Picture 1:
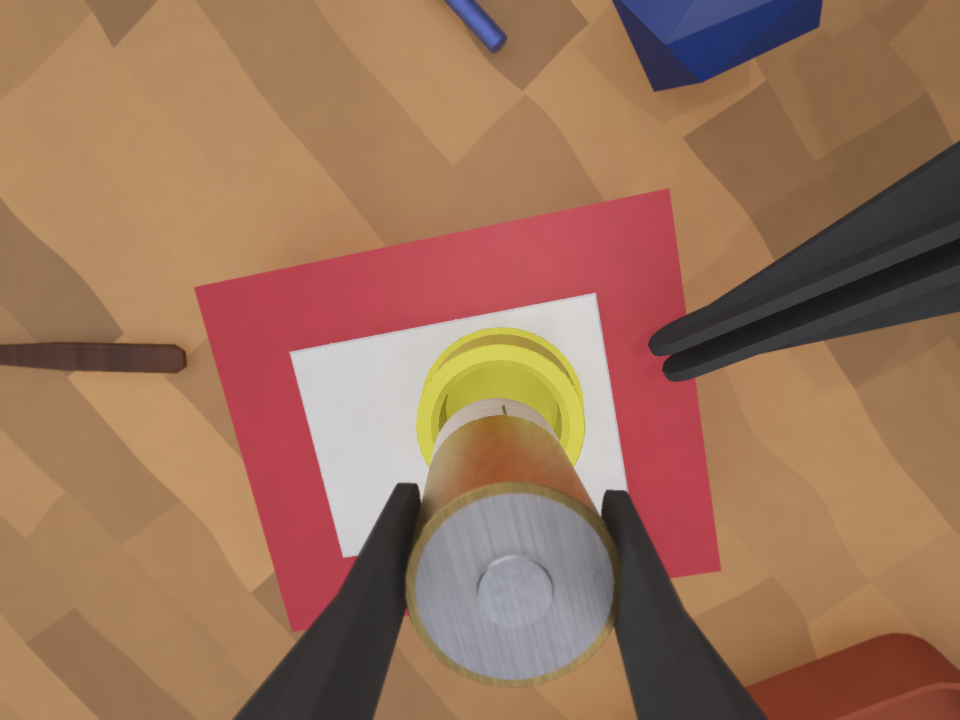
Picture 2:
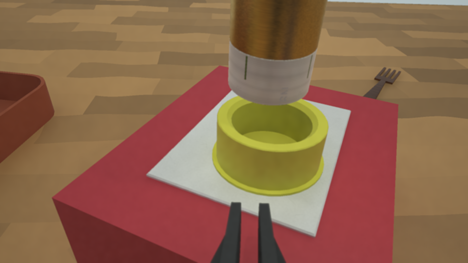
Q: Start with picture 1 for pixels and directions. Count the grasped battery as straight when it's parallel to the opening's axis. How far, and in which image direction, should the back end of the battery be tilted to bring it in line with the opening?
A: 4° to the left

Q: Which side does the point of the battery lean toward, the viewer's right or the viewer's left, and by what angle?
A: The viewer's left, 4°

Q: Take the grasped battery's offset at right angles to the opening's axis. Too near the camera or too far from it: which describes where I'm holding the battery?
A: Too far from it.

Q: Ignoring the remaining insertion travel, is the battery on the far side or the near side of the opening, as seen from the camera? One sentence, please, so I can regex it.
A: It is on the far side.

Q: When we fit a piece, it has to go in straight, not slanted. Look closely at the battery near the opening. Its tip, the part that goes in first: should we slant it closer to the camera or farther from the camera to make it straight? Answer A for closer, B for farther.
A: A
